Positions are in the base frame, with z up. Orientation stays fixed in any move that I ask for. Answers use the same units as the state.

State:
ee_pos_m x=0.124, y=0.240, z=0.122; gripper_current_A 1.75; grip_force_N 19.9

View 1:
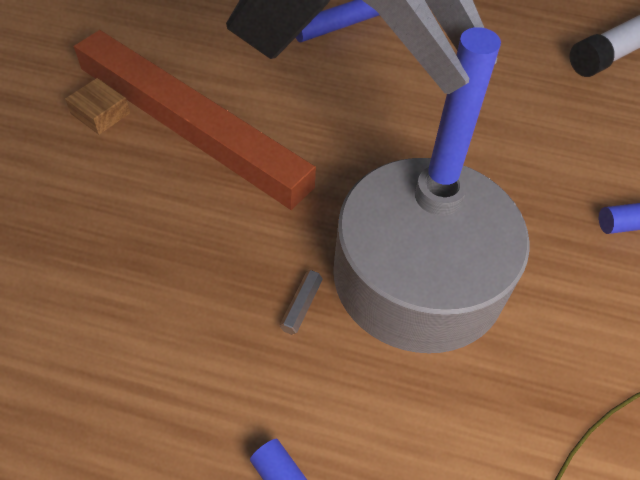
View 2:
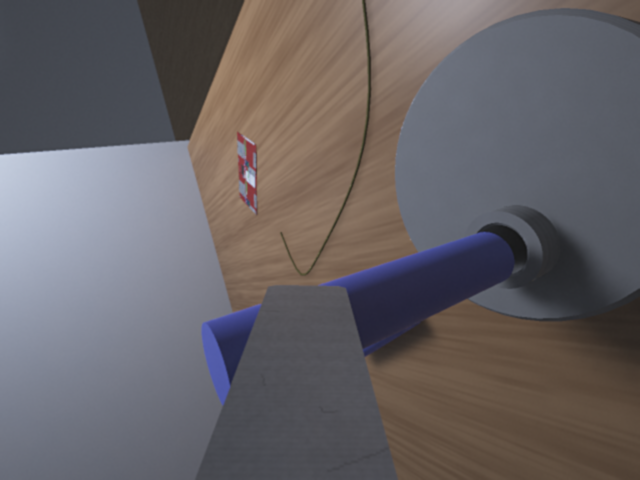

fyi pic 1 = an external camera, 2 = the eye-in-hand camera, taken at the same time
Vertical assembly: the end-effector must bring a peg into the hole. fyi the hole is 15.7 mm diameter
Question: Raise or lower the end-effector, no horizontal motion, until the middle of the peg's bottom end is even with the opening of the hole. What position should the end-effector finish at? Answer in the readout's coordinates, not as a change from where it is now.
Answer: x=0.124, y=0.240, z=0.114
